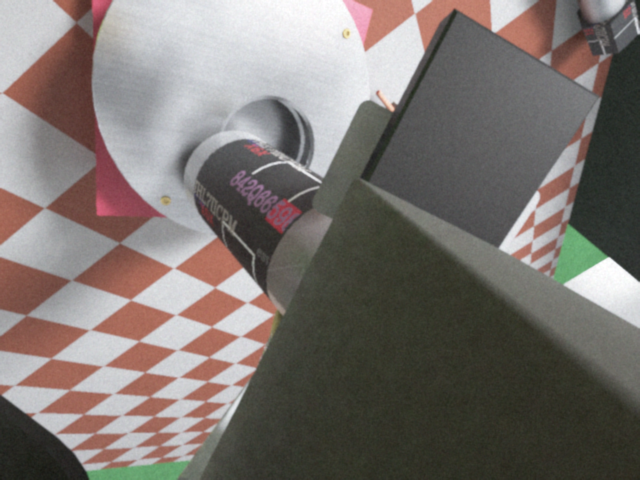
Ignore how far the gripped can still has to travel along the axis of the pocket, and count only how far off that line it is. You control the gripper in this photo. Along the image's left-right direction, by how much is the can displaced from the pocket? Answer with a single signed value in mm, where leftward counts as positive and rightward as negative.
+27.0 mm
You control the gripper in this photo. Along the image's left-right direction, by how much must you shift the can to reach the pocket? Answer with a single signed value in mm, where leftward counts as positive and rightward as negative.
-27.0 mm
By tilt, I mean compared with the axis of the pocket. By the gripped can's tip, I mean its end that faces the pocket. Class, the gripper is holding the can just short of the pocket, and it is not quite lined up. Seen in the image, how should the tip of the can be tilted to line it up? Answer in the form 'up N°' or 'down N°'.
down 5°
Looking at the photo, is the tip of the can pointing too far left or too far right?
It's pointing too far left.
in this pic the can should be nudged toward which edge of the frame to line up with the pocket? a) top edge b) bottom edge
a
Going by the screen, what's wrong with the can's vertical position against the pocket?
It's low
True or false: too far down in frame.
True
